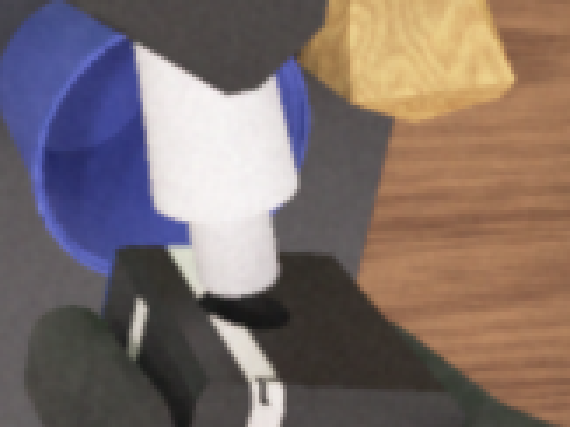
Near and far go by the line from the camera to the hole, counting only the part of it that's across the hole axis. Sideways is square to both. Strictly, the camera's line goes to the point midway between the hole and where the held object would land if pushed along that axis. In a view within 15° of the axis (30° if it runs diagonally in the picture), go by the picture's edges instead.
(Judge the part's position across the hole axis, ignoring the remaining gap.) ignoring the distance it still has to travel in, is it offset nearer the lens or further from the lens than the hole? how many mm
further from the lens, 2 mm
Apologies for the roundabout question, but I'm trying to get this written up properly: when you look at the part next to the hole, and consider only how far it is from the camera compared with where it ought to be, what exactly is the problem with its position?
It's too far from the camera
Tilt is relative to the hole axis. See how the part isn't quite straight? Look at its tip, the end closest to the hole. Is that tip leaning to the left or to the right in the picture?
Right
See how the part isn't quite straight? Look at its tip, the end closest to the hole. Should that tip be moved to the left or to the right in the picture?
Left
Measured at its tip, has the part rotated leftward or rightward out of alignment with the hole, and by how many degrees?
Rightward, 18°
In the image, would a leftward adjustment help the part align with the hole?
No
